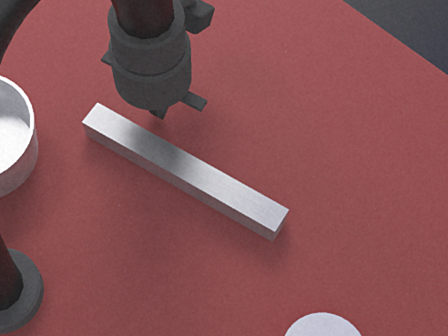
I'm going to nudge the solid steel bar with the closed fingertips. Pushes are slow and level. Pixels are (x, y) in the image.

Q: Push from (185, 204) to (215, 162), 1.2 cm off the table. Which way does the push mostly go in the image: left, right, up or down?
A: up

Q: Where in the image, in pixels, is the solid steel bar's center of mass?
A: (183, 170)

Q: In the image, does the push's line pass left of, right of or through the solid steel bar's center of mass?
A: Right of it

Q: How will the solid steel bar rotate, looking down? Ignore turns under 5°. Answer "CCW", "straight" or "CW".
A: CCW
